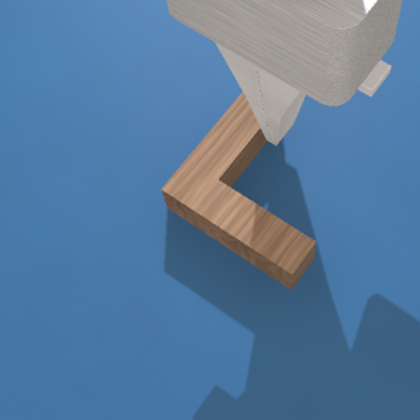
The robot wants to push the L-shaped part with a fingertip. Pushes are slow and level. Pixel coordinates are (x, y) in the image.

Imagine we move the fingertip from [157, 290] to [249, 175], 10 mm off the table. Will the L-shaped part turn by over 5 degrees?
No.
